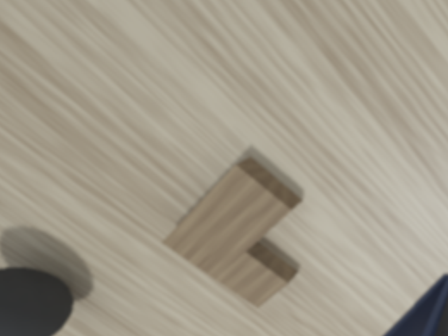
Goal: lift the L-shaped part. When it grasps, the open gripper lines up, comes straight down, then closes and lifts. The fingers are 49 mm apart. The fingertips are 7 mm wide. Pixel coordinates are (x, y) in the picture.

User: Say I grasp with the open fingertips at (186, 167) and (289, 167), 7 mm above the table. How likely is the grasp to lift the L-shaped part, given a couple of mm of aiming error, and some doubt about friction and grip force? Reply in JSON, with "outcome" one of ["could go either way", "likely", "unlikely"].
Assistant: {"outcome": "unlikely"}
